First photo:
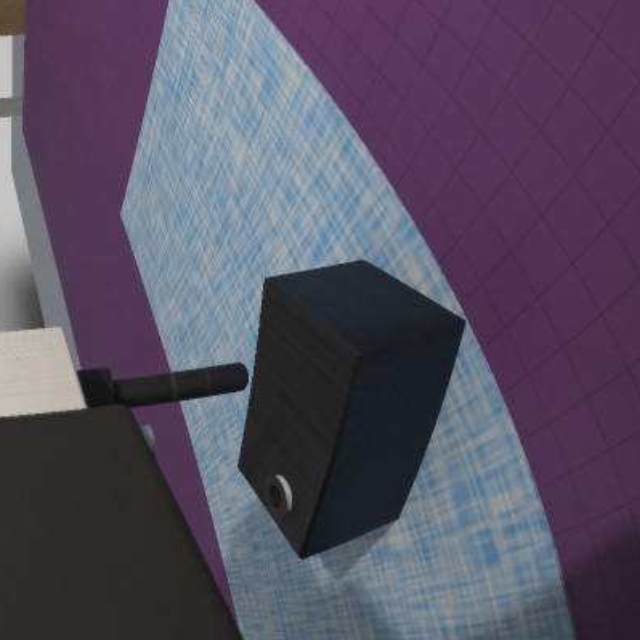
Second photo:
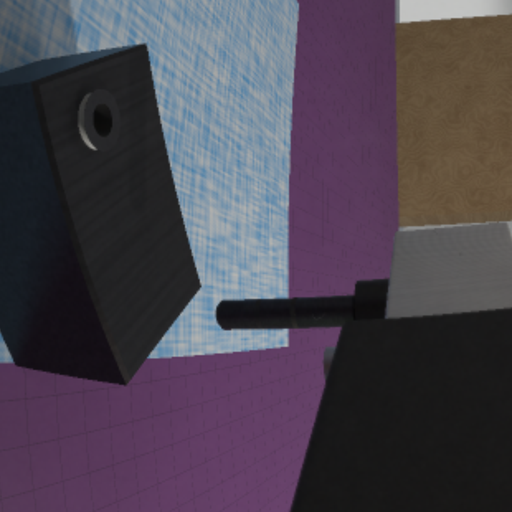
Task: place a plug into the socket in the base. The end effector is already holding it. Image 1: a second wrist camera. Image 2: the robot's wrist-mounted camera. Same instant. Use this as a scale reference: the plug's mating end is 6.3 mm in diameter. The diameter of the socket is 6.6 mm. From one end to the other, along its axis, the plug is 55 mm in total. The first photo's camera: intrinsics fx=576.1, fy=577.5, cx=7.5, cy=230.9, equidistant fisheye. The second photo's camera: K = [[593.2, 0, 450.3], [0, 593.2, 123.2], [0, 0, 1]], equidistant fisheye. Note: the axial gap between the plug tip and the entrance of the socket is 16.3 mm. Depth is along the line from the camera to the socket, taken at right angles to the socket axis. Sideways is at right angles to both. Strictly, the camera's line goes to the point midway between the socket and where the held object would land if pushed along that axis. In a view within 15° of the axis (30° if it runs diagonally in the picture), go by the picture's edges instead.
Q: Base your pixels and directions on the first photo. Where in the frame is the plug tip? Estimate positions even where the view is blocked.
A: (244, 375)
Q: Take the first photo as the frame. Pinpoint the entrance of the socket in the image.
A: (275, 496)
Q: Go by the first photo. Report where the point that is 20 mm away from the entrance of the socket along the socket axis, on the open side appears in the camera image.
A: (207, 516)
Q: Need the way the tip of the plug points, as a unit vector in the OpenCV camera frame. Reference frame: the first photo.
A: [1.00, -0.09, 0.01]
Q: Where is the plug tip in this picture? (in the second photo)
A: (219, 314)
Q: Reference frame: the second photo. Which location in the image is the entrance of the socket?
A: (102, 120)
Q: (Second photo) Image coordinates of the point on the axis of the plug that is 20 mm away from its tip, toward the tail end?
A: (311, 312)
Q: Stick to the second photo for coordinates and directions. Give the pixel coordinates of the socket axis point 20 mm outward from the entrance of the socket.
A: (187, 112)
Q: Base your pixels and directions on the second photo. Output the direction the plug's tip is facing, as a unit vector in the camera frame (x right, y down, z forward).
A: [-1.00, 0.09, -0.01]
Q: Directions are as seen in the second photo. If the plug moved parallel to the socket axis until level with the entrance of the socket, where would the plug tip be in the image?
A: (155, 311)
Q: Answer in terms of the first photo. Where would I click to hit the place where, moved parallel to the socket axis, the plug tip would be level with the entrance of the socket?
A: (305, 360)
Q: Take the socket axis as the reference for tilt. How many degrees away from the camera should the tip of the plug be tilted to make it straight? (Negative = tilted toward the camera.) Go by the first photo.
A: 3.4°
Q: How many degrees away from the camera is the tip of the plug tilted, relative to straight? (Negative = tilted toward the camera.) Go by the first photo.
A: -3.4°
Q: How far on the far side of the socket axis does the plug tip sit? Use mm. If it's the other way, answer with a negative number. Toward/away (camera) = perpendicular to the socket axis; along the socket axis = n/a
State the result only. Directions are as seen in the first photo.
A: -30.6
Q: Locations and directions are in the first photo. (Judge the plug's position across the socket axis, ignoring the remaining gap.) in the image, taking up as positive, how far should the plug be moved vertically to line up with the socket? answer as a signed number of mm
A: -30.4 mm
